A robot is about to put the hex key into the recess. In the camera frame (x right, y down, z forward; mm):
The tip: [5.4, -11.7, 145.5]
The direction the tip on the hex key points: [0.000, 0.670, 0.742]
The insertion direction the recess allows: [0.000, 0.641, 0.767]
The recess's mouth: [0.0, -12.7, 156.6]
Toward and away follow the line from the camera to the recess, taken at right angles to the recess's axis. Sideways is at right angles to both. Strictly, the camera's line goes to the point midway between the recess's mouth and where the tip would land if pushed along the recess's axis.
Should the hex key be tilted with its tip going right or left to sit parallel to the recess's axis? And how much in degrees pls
0 degrees
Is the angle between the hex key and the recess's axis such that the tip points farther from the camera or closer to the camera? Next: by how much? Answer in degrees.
closer, 2 degrees
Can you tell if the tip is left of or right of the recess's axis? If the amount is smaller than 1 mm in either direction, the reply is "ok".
right
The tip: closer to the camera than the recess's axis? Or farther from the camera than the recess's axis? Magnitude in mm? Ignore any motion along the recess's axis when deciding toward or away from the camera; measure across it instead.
closer, 7.7 mm
